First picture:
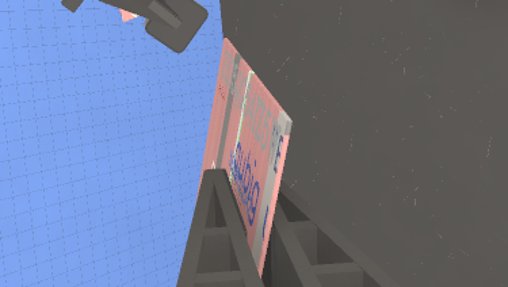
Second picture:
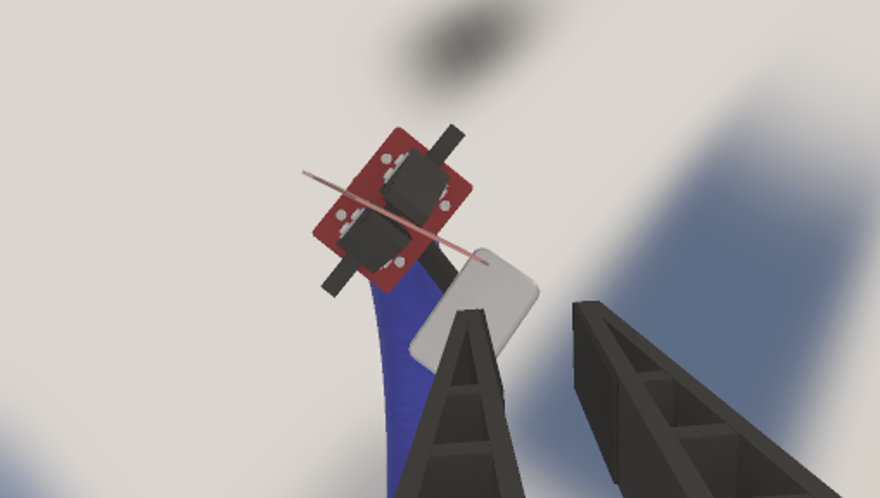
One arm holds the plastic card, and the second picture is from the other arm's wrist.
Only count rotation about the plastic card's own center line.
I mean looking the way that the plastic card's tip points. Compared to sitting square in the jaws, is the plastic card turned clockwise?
yes
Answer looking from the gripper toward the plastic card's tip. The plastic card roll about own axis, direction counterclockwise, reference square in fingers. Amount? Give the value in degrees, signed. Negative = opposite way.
-12
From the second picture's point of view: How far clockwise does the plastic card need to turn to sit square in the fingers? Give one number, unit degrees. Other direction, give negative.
12
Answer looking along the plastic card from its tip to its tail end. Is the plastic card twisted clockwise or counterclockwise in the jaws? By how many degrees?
counterclockwise, 12°
